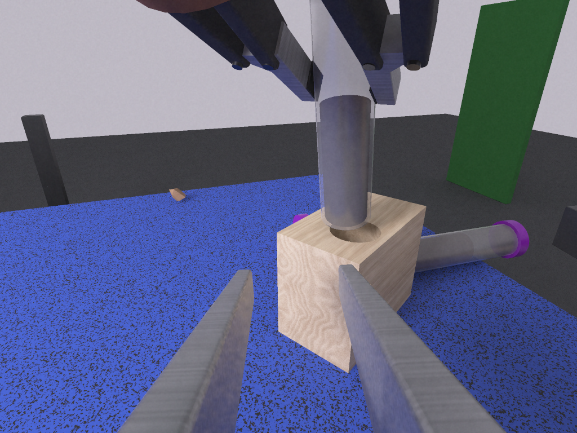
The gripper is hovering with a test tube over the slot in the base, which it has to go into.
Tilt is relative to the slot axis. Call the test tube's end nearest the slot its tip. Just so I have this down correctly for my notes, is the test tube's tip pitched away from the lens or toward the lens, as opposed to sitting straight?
Away

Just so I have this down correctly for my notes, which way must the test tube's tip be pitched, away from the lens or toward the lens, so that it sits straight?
Toward

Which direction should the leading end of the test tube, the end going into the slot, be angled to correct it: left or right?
left

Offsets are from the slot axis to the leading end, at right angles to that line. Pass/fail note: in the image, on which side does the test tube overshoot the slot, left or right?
Left

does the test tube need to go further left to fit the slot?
no

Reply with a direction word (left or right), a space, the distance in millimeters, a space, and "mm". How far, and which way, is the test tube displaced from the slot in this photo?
left 6.1 mm
